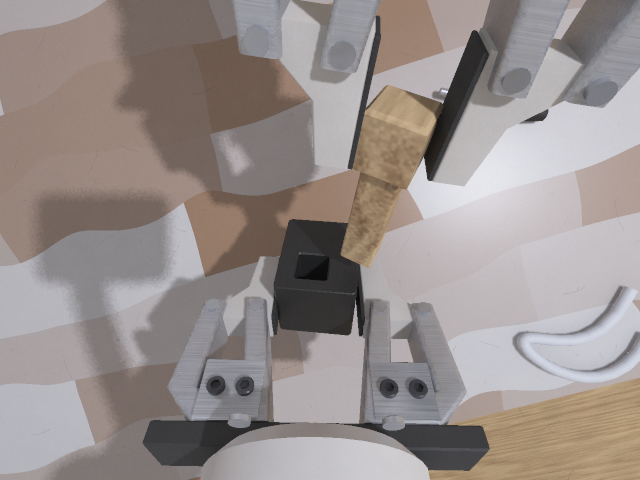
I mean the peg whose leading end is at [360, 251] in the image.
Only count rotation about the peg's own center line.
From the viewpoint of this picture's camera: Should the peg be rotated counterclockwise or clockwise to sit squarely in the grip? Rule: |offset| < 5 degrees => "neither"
counterclockwise
